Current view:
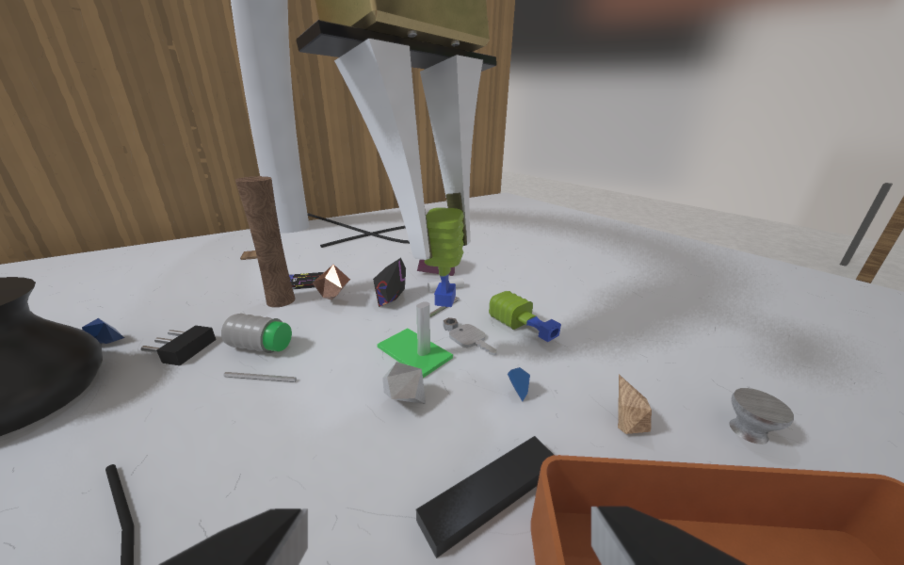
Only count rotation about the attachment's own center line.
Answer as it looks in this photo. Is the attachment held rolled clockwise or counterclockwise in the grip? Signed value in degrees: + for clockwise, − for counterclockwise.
-31.4
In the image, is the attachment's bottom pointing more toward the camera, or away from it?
Away
